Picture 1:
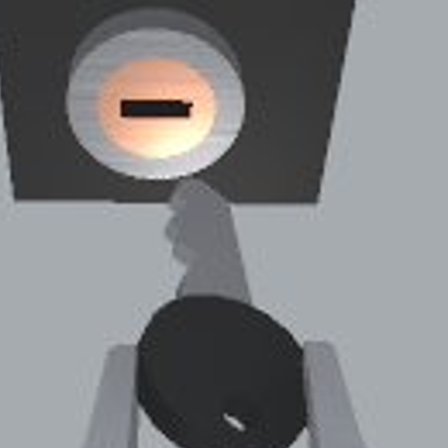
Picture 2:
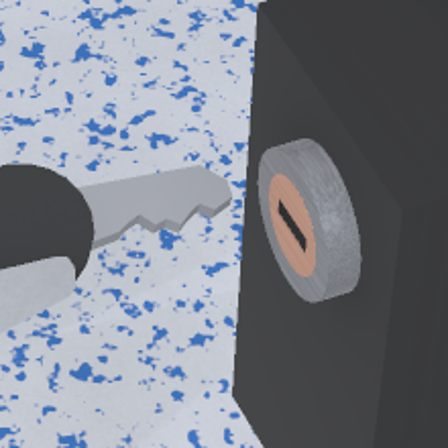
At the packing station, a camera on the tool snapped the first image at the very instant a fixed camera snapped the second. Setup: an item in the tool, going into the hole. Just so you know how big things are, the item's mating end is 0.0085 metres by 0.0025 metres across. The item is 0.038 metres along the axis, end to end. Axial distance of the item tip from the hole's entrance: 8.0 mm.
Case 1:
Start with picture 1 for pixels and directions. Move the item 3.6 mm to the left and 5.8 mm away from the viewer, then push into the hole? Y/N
No. That move goes the wrong way. Tilt the item's tail end 5.2° to the left and 2.6° toward the viewer, pivoting on its tip. Roll it 17.6° anticlockwise, as seen from its tail end. Shift the item 3.6 mm to the left and 5.8 mm toward the viewer. Then guide it straight in.

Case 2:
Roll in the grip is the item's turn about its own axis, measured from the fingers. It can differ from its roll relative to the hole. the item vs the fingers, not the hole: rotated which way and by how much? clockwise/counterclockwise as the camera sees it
clockwise, 22.6°

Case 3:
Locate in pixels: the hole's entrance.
(156, 109)

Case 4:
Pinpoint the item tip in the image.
(189, 186)

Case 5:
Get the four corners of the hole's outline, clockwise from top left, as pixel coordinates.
(120, 98), (192, 100), (191, 119), (121, 117)

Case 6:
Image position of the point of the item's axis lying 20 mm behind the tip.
(213, 310)

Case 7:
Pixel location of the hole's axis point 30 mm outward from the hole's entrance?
(159, 281)

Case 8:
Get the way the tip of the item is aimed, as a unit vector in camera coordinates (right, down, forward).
[-0.17, -0.73, 0.67]

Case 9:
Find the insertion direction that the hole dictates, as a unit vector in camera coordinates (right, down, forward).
[-0.08, -0.70, 0.71]

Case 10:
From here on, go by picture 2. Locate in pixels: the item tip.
(228, 192)

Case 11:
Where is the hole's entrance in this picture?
(292, 225)

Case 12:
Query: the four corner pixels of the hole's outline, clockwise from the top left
(279, 197), (307, 239), (305, 253), (278, 211)

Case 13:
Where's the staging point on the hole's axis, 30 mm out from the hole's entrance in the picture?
(87, 287)

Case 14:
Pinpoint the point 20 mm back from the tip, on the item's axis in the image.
(85, 219)

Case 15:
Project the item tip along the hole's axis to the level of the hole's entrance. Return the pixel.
(282, 176)

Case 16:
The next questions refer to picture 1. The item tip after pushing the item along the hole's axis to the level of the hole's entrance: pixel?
(186, 147)

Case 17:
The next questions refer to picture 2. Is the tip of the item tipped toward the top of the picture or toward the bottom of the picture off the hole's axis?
Down

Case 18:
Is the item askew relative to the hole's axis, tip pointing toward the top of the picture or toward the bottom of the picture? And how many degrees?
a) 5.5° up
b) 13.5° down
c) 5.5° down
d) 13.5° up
c
